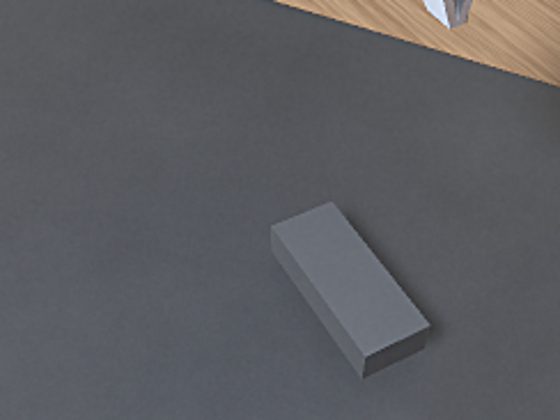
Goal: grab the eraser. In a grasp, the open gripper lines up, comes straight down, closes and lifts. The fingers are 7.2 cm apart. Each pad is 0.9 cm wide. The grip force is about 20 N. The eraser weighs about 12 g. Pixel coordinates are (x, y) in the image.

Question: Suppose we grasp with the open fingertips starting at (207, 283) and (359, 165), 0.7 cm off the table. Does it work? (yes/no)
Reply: no
